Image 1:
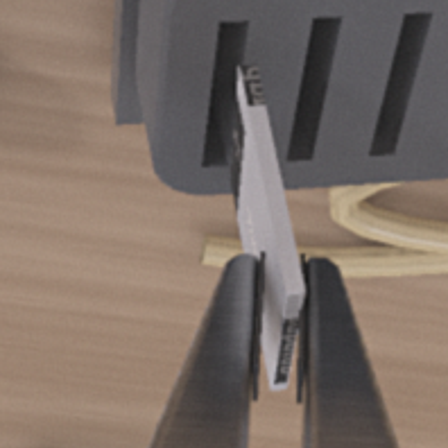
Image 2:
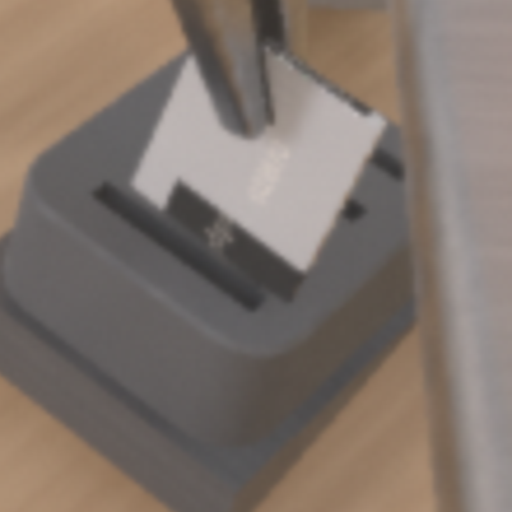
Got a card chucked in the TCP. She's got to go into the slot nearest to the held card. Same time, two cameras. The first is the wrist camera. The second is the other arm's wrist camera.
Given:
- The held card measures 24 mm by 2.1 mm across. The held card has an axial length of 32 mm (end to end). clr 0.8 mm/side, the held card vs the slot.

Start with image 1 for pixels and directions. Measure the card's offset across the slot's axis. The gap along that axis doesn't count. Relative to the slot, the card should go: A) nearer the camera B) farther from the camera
A

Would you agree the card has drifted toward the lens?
No

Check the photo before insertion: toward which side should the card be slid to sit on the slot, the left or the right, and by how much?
The left, 1 mm

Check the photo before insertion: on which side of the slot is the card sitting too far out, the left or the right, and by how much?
The right, 1 mm

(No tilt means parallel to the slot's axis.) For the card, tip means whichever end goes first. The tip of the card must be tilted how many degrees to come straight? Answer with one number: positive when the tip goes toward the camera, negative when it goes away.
-7°

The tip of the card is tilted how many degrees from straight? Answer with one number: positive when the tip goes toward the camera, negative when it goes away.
+7°

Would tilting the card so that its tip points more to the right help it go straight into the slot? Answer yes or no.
no

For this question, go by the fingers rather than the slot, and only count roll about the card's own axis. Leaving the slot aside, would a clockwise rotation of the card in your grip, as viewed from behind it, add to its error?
Yes

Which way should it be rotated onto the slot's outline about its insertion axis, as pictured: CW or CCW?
CW
